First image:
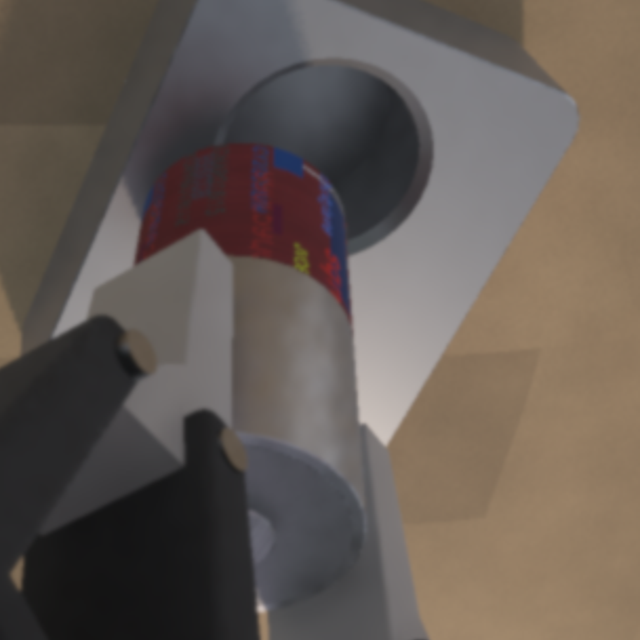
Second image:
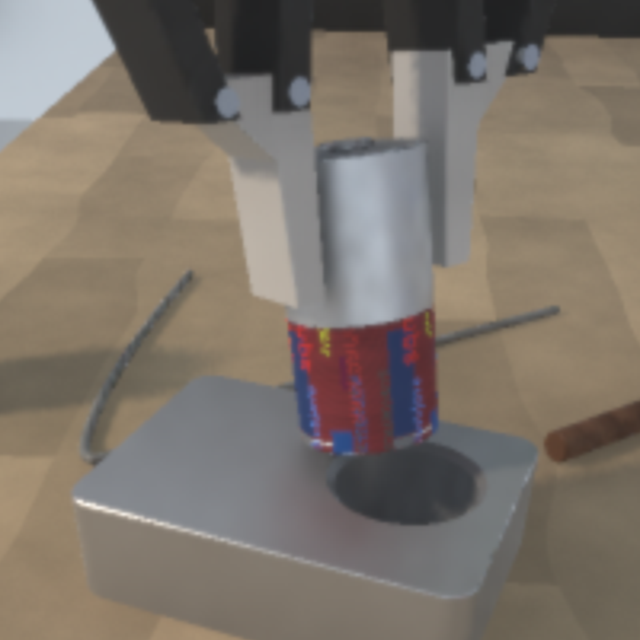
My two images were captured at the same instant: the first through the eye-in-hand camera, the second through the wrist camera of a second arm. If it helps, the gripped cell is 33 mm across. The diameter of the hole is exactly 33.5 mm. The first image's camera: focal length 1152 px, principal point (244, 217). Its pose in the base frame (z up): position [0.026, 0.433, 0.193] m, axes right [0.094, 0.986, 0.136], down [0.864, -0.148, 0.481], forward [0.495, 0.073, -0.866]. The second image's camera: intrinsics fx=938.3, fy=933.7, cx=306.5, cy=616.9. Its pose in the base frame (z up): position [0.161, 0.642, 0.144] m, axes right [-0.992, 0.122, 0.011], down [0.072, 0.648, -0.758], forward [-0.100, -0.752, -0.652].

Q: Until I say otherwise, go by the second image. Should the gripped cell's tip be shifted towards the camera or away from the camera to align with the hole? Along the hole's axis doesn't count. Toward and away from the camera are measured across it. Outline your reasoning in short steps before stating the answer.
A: The second image: leading end at (369, 429), hole at (406, 479)
The first image: leading end at (243, 227), hole at (323, 165)
Let g be the gap along the axis, d the offset away from the second image's camera, and s the offset to the right in the second image
s ≈ -9.6 mm
In the second image it looks 11.1 mm out along the axis: 0.85 g + 0.53 d + 0.01 s = 11.1
In the first image it looks -15.8 mm across the axis (right is positive): -0.86 d + 0.51 s = -15.8
Solving: g = 5.3 mm, d = 12.7 mm
Answer: Towards

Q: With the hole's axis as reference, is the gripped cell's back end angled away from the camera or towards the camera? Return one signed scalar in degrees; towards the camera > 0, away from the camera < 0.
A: -9

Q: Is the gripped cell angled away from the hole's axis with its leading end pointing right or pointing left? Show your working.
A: Leading end at (369, 429)
50 mm back along its center line: (351, 205)
If it were straight, that would be at (382, 213)
The difference has a component of 33.1 px left
At about 4.8 px/mm, that's 33.1 / 4.8 = 6.9 mm
Its back end leans asin(6.9 / 50) = 8° that way, so its leading end points right
Answer: Right
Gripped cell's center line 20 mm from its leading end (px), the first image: (239, 307)
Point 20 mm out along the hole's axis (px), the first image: (349, 224)
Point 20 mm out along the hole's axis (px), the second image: (413, 401)
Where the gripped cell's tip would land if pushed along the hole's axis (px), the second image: (368, 448)
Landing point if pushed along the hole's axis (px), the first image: (239, 212)
